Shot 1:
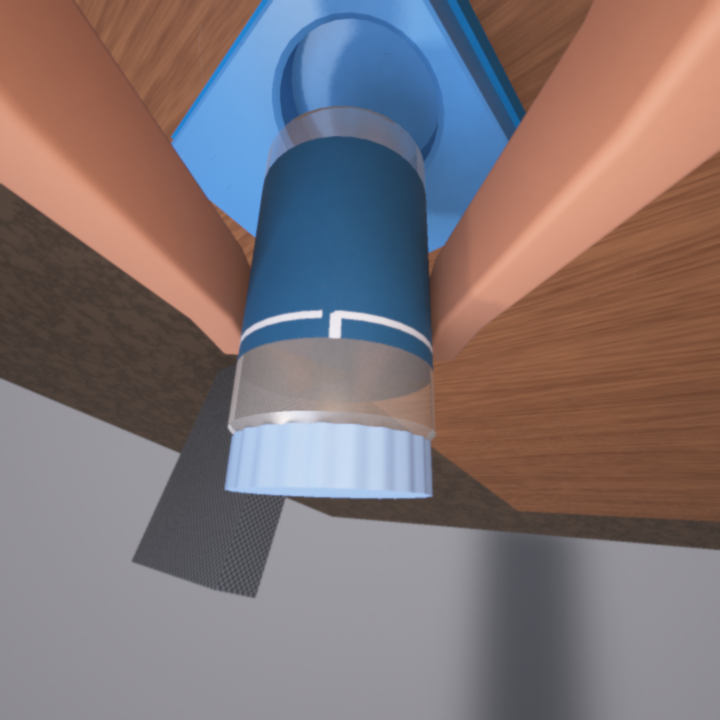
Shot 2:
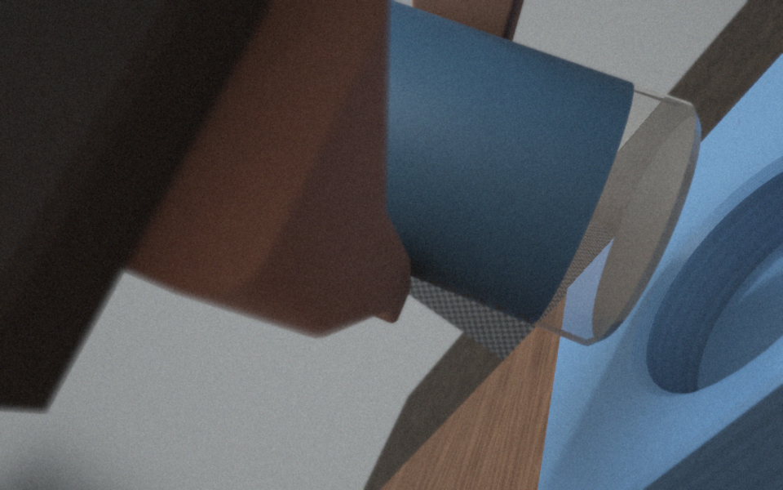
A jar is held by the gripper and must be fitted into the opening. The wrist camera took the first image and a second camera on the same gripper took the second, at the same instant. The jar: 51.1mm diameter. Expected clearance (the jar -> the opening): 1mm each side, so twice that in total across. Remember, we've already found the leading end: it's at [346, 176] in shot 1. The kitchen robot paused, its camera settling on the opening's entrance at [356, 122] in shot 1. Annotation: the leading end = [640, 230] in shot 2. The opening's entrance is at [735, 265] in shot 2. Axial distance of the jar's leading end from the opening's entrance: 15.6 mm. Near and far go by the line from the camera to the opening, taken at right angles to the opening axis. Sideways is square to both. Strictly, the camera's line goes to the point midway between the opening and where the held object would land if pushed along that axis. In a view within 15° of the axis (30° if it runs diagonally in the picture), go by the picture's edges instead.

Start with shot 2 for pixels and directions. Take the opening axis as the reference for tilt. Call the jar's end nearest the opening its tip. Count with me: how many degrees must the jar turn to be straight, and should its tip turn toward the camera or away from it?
3 degrees, away from the camera.

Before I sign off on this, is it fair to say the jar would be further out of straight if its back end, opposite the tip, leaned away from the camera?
Yes

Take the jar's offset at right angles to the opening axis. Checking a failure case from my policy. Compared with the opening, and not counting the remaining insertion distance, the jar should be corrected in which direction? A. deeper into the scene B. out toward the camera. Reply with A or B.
B

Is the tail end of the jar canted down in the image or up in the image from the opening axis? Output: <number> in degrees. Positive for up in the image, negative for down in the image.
-14

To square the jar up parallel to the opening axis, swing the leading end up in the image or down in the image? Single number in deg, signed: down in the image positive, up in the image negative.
14
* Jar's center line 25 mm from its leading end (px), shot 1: [343, 238]
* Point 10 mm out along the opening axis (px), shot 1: [349, 139]
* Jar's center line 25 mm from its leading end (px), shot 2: [521, 185]
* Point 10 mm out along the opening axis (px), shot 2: [690, 234]
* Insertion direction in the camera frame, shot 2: [0.82, 0.57, -0.02]
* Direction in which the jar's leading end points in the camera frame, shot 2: [0.92, 0.37, -0.13]
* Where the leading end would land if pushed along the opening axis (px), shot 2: [705, 274]
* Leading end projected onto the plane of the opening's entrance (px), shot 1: [356, 149]

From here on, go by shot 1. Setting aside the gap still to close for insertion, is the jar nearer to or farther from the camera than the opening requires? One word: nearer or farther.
farther

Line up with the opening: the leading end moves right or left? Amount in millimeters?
3.2 mm left
